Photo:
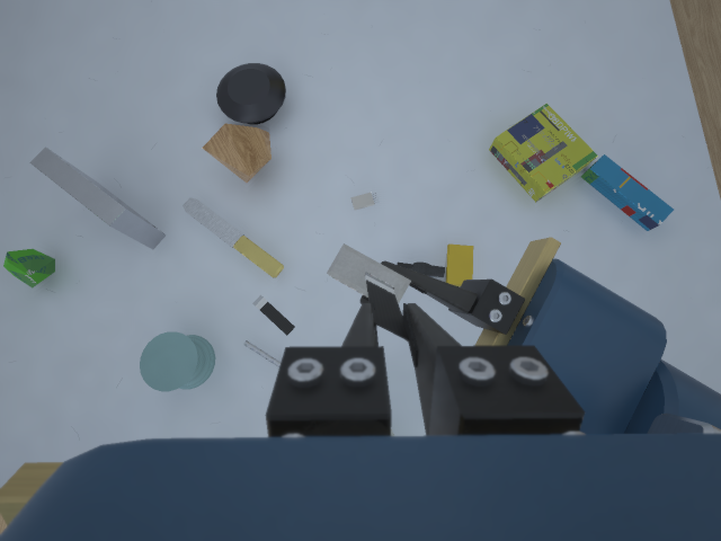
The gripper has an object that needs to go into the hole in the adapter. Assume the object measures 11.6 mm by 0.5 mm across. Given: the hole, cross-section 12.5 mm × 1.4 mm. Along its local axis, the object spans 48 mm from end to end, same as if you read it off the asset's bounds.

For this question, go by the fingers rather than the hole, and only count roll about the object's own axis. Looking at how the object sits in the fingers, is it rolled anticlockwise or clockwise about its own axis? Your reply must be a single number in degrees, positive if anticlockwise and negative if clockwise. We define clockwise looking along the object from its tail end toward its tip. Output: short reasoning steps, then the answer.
Across its tip, its midline runs from [365, 272] to [391, 287]
Square in the fingers, that would run from [363, 280] to [393, 279]
So it's rolled about 29° clockwise
=> -29
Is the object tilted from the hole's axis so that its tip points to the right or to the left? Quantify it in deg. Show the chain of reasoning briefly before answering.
Tip at [378, 279]
30 mm back along its center line: [385, 307]
If it were straight, that would be at [376, 269]
The difference has a component of 9.2 px to the right
At about 3.35 px/mm, that's 9.2 / 3.35 = 2.7 mm
Its tail end leans asin(2.7 / 30) = 5° that way, so its tip points to the left
=> 5 deg left
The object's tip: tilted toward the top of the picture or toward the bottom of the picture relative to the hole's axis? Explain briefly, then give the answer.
Tip at [378, 279]
30 mm back along its center line: [385, 307]
If it were straight, that would be at [376, 269]
The difference has a component of 36.9 px toward the bottom of the picture
At about 3.34 px/mm, that's 36.9 / 3.34 = 11.0 mm
Its tail end leans asin(11.0 / 30) = 22° that way, so its tip points toward the top of the picture
=> up
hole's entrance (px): [379, 281]
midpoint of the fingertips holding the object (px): [388, 310]
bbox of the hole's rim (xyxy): [365, 272, 394, 291]
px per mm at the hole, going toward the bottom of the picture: 2.6
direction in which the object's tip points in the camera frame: [-0.02, -0.25, 0.97]
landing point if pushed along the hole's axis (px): [378, 281]
